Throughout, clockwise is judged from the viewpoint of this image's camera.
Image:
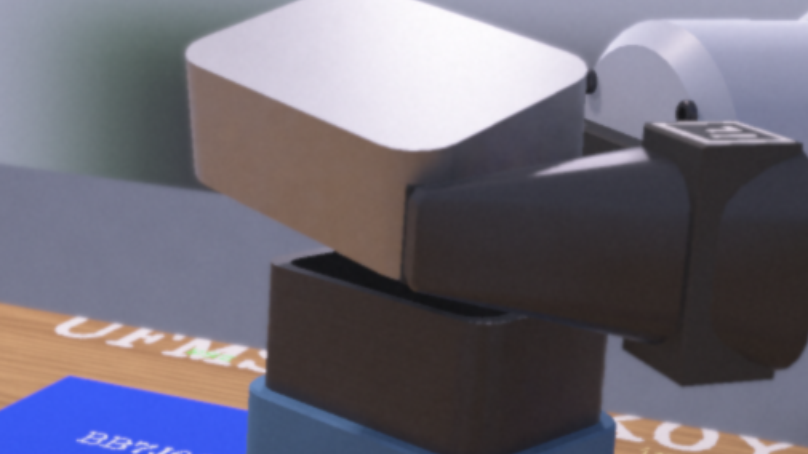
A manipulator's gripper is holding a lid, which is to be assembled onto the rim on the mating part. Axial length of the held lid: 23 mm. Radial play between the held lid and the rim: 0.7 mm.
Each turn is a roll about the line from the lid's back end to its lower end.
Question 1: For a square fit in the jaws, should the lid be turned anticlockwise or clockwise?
Clockwise
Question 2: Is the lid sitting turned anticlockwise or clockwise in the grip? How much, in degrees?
23.5° anticlockwise
